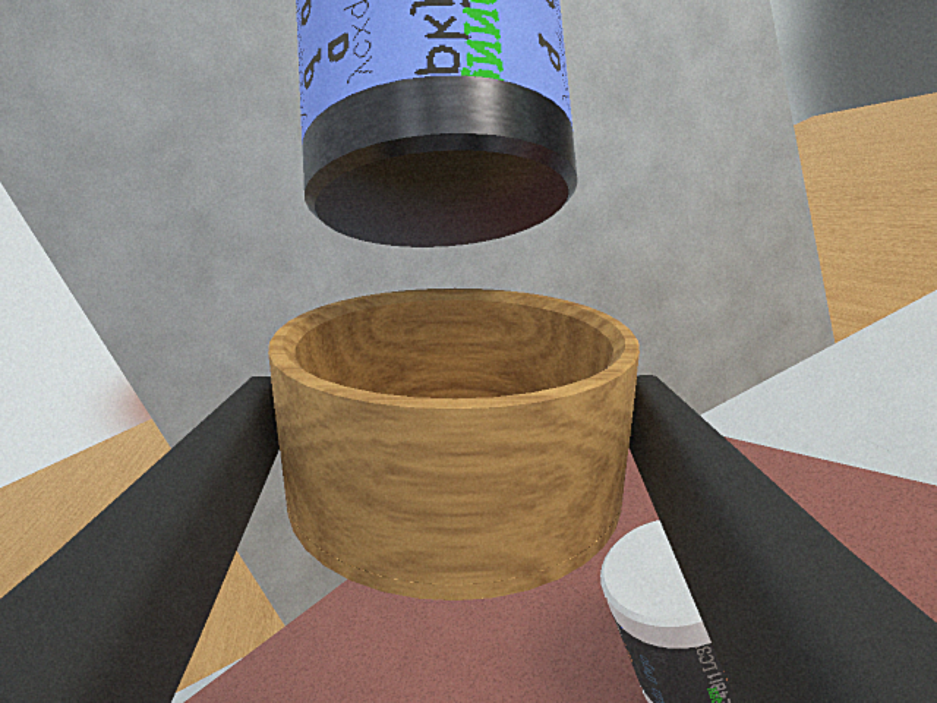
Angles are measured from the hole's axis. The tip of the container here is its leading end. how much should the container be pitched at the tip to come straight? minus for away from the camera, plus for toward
-27°
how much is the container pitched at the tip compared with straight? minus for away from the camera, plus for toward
+27°
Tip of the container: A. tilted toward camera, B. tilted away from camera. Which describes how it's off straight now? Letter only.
A
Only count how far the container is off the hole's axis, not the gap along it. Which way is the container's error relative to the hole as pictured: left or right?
Left
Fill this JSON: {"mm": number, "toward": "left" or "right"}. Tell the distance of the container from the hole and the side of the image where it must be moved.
{"mm": 2.3, "toward": "right"}
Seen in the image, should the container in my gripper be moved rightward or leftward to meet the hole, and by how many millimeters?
Rightward, 2.3 mm
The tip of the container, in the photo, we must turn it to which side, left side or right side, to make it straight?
left
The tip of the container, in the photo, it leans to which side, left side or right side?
right
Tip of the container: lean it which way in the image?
Left
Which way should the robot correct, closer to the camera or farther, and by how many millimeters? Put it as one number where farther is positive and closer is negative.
-17.4 mm
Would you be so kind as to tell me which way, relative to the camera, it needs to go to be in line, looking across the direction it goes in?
Toward the camera
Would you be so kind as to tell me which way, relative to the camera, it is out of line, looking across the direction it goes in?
Away from the camera
